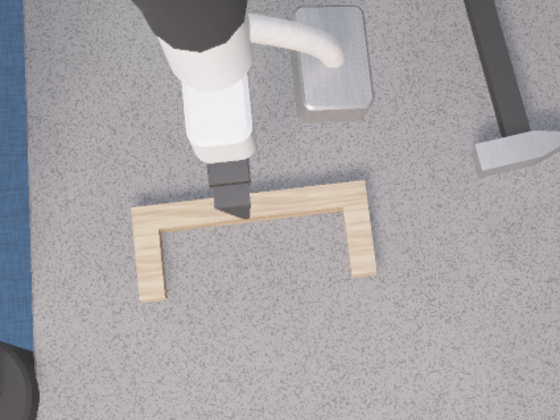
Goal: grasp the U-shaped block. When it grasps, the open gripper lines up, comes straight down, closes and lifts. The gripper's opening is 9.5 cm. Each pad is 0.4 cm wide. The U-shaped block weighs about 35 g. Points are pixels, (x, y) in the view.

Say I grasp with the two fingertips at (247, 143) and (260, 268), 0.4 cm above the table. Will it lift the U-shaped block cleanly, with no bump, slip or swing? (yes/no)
yes
